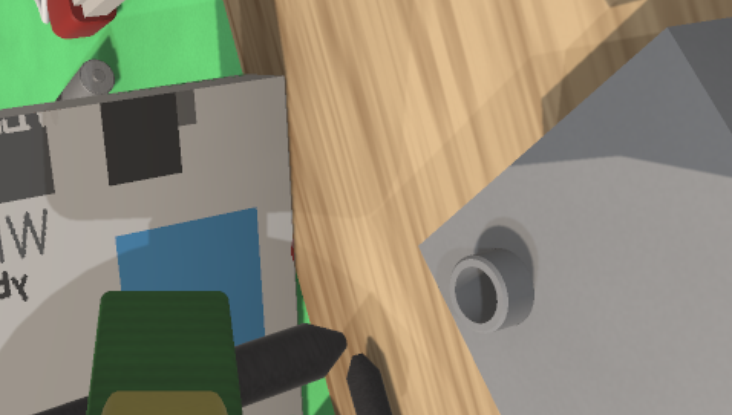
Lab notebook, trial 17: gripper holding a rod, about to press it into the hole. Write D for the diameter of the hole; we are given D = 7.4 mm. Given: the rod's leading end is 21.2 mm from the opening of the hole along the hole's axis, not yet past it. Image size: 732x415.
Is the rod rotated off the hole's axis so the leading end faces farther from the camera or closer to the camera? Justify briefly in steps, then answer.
If it were straight, the rod would be seen about 56° from end-on
It's seen about 61° from end-on
Its back end leans 61 - 56 = 5° farther from the camera, so its leading end points closer to the camera
Answer: Closer
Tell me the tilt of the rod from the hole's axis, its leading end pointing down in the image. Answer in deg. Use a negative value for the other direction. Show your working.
Leading end at (341, 340)
10 mm back along its center line: (268, 366)
If it were straight, that would be at (270, 361)
The difference has a component of 4.4 px down in the image
At about 8.77 px/mm, that's 4.4 / 8.77 = 0.5 mm
Its back end leans asin(0.5 / 10) = 3° that way, so its leading end points up in the image
Answer: -3
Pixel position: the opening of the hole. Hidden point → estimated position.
(475, 295)
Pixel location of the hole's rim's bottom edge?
(484, 323)
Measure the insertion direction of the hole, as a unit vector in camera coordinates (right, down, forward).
[0.88, -0.23, 0.41]
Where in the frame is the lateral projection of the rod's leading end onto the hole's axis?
(339, 333)
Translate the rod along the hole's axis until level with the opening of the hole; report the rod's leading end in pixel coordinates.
(478, 301)
